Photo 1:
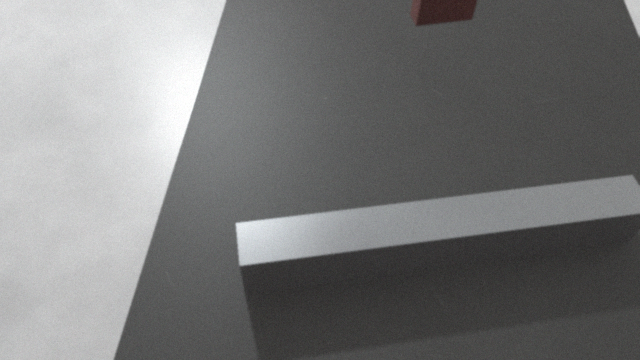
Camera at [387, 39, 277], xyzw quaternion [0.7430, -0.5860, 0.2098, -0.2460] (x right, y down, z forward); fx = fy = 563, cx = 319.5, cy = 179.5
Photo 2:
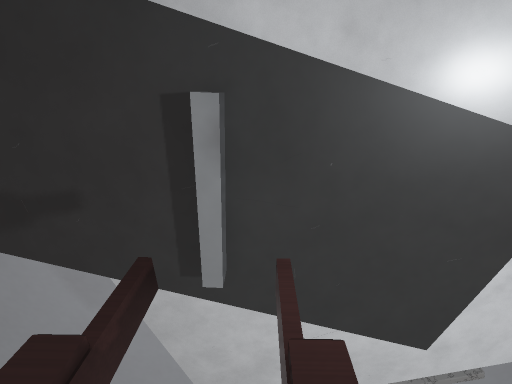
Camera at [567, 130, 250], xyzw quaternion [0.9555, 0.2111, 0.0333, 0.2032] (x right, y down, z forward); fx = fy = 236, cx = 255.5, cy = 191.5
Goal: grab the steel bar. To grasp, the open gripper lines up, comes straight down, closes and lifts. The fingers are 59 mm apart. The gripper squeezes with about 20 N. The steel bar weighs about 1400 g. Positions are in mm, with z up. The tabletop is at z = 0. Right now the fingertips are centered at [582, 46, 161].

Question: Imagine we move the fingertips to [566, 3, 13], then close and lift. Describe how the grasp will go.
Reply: It's held firmly, and lifts cleanly.

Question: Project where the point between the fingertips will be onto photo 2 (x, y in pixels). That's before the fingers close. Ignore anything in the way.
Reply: [212, 200]

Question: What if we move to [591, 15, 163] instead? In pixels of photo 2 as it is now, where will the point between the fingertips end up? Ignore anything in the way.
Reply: [211, 321]

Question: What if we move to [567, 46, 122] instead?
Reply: [204, 220]

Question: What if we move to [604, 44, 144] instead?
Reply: [256, 267]

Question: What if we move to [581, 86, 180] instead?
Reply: [244, 229]

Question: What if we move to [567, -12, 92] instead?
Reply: [189, 256]

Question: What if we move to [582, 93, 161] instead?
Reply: [255, 194]

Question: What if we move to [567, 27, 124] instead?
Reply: [194, 245]
